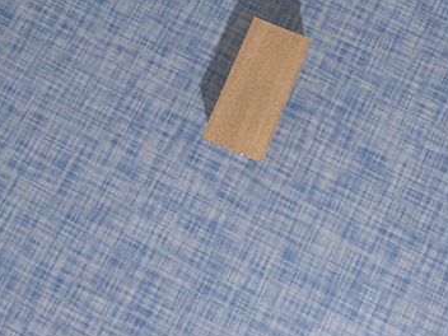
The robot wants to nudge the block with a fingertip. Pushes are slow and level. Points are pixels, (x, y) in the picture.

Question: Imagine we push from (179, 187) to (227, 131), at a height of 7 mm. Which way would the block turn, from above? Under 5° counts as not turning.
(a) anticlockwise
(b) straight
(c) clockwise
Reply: b
